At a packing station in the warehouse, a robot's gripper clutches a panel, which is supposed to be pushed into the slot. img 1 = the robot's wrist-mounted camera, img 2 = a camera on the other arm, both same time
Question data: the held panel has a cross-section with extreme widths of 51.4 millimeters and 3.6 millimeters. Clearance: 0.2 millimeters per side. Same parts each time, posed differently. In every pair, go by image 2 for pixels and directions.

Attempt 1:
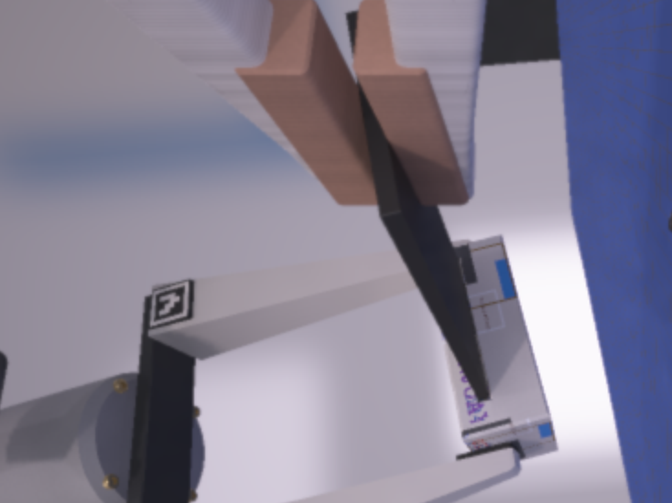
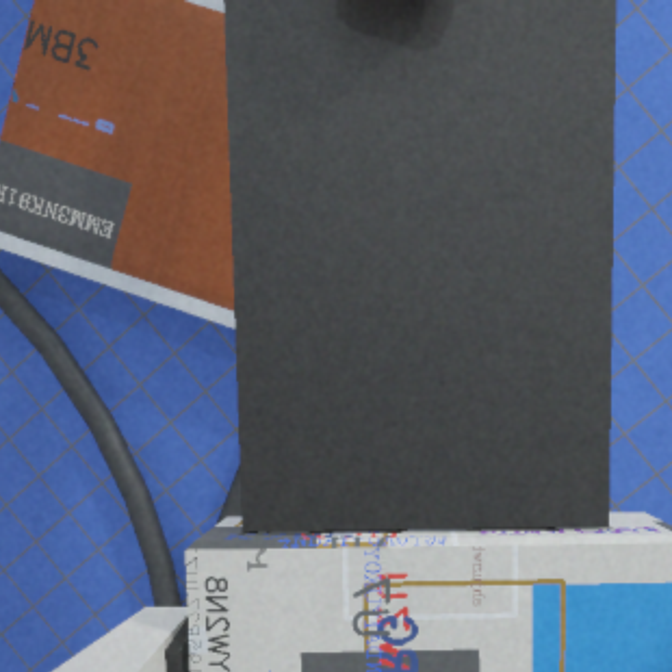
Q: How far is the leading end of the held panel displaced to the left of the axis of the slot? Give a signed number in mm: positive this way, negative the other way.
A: 0
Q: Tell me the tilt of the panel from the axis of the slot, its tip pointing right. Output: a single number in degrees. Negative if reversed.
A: 0
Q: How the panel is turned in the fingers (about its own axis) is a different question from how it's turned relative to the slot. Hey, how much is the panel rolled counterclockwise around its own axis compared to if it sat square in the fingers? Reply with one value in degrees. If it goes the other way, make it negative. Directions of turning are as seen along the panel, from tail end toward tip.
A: 15
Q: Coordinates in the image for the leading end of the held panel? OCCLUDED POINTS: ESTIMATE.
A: [426, 528]
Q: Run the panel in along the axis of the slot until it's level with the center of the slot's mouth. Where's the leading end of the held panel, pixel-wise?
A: [426, 529]
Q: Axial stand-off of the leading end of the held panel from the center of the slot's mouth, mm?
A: 0 mm

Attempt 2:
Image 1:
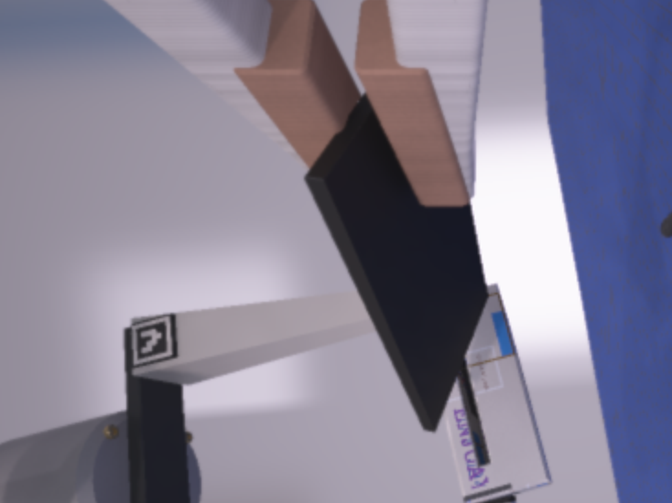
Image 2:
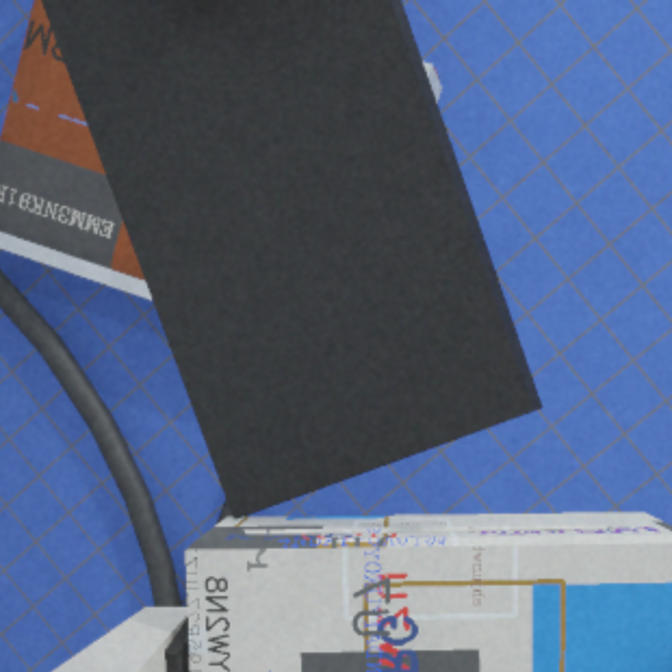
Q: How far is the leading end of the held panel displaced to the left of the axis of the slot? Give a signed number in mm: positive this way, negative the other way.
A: 7
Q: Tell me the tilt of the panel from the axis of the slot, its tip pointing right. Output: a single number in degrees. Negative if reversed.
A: 19
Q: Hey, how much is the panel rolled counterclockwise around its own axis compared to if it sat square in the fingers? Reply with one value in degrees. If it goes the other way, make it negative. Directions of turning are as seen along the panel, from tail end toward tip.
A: -13
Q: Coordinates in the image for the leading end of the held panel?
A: [377, 468]
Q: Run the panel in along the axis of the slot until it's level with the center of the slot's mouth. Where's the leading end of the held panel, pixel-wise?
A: [378, 529]
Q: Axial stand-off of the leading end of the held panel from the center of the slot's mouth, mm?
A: 9 mm

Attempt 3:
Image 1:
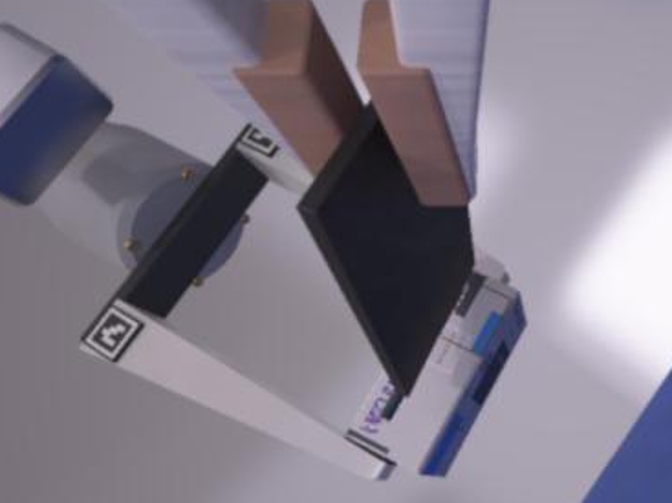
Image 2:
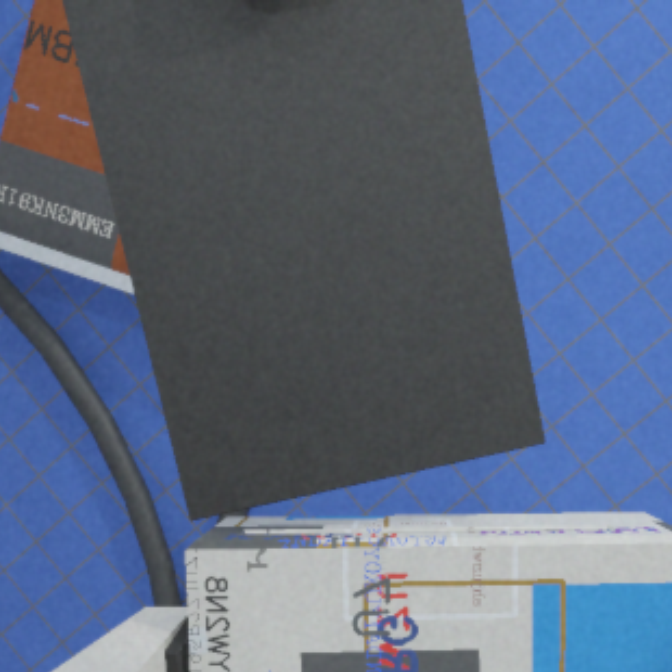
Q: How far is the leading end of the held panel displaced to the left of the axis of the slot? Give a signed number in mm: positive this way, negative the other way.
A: 8
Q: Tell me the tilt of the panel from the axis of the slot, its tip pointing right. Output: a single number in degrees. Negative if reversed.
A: 11
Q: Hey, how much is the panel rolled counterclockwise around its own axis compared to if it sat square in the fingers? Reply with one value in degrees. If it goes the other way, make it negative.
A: -20
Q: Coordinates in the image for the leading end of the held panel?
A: [371, 480]
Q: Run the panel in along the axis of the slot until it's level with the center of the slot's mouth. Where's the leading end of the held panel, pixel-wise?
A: [372, 528]
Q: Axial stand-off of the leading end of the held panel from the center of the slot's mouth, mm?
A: 7 mm

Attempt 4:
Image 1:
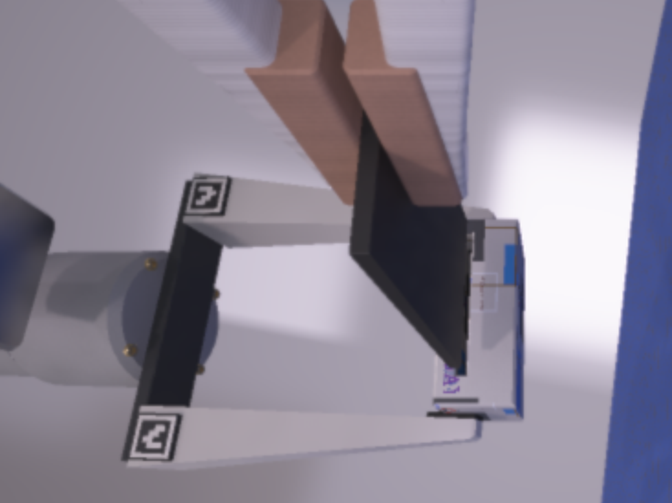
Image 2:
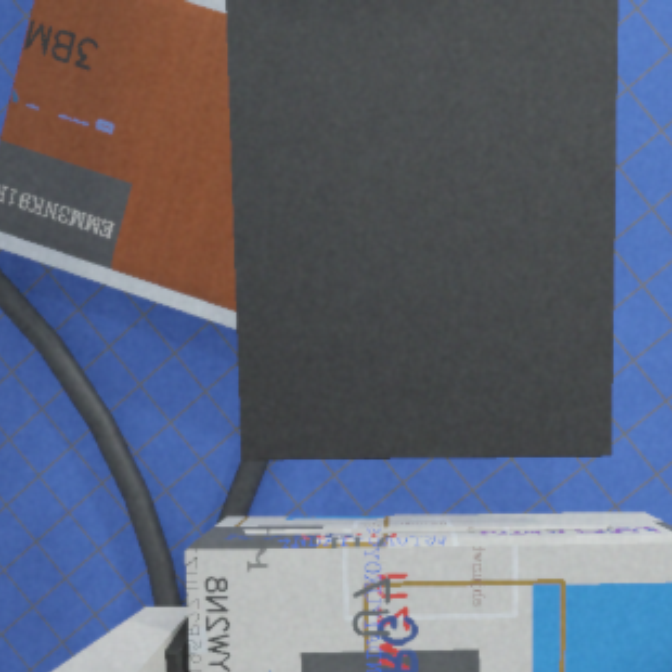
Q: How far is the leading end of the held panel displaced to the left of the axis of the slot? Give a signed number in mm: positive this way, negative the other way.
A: 0
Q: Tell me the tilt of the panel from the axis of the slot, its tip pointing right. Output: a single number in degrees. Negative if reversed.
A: 0
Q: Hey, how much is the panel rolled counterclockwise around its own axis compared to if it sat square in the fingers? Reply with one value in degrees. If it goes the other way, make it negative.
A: 0
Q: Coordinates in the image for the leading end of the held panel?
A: [427, 457]
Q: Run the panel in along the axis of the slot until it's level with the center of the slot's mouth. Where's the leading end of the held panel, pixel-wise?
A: [428, 529]
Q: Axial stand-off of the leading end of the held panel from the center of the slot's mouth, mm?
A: 10 mm

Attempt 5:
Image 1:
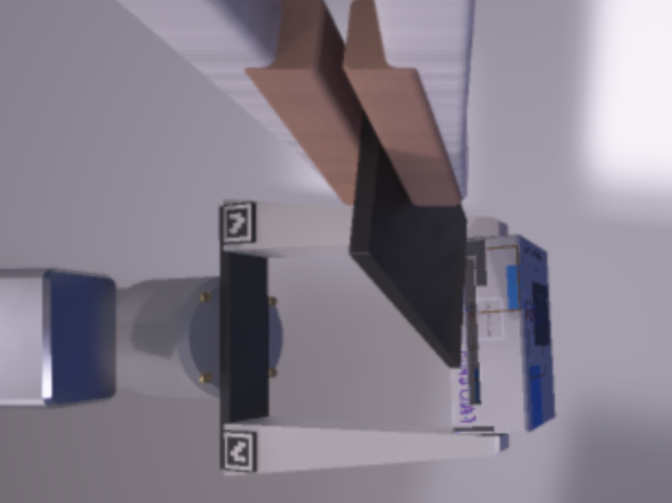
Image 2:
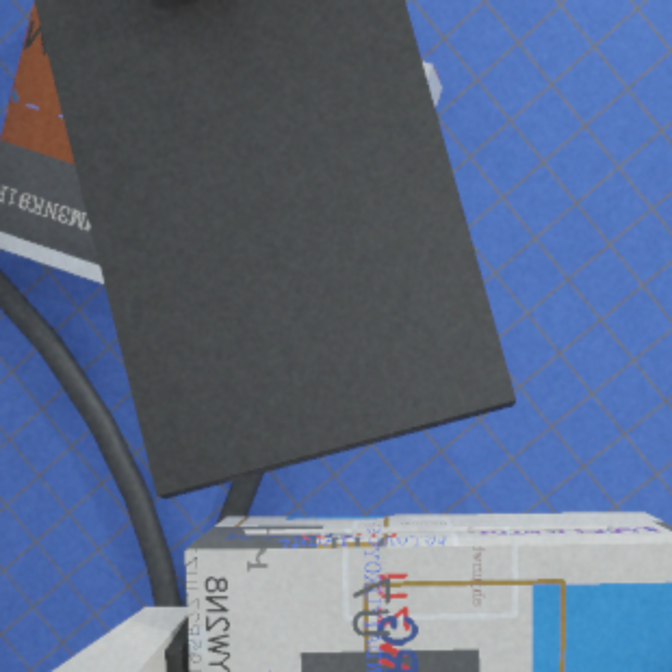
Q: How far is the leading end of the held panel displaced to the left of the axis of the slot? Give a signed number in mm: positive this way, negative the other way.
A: 12
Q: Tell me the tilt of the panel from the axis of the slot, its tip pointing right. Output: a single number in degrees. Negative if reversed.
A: 14
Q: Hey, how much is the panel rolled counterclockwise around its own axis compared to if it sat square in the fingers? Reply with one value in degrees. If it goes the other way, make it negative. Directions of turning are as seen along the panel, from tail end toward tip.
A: 0
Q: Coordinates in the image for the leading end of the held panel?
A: [338, 450]
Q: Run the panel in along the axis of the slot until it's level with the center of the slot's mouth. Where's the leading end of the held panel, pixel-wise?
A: [340, 530]
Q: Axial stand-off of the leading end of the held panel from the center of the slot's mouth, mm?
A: 11 mm
